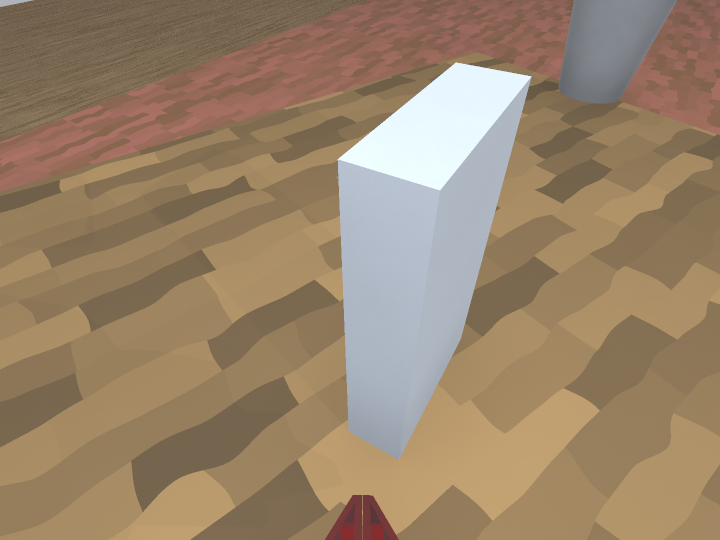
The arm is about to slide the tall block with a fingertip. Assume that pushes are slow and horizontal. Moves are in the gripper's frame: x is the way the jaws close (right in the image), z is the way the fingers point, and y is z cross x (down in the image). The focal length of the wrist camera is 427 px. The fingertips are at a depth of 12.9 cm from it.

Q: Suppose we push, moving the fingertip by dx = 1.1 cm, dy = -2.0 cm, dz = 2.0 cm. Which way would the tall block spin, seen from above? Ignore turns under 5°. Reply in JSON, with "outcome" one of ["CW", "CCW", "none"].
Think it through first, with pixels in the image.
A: The push goes from [362, 503] to [394, 415].
In the image, it goes mostly up.
The center of mass is at [423, 285]. Projected to the push's height, it's at [411, 367].
The push's line passes through the center of mass.
Pushing up, through the center of mass, slides it with almost no turn.
Answer: {"outcome": "none"}
